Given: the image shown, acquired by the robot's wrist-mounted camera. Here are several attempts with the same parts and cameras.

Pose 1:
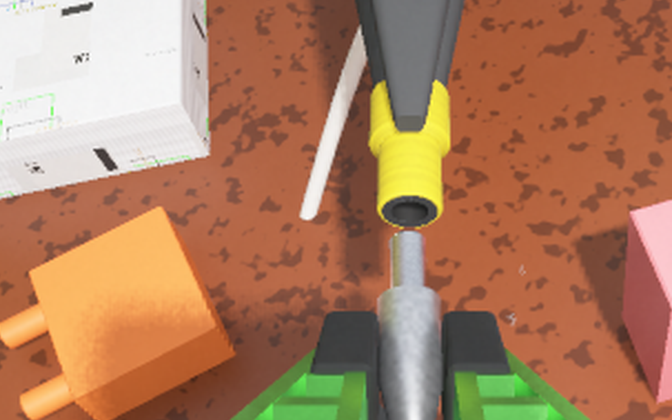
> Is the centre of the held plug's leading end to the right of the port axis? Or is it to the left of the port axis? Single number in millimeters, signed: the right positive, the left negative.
-0.3
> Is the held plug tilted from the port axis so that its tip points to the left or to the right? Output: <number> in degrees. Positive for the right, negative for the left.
-1
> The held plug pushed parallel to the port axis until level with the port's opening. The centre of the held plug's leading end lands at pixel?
[407, 192]

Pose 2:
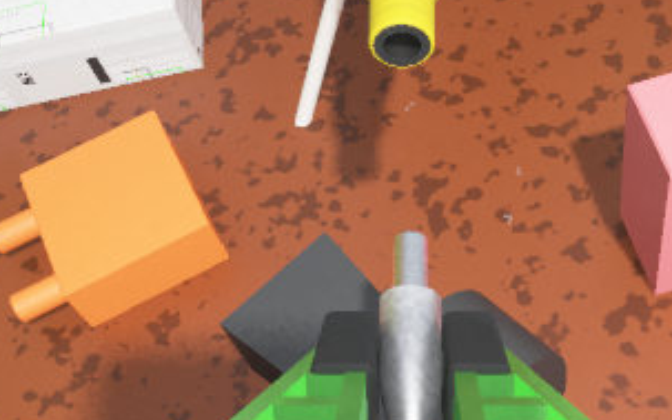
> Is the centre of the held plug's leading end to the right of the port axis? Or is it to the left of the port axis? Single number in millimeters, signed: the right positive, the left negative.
1.4
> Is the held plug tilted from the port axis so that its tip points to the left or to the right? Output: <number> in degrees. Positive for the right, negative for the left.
0
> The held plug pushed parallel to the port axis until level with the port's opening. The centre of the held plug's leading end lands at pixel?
[410, 84]
